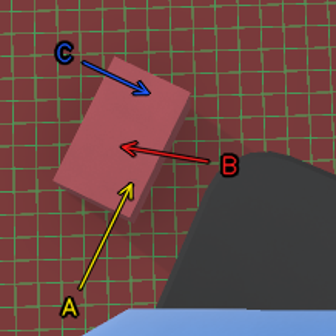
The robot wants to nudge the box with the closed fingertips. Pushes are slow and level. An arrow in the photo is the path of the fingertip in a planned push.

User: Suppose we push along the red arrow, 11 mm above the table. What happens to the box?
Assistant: It slides along with almost no turn.
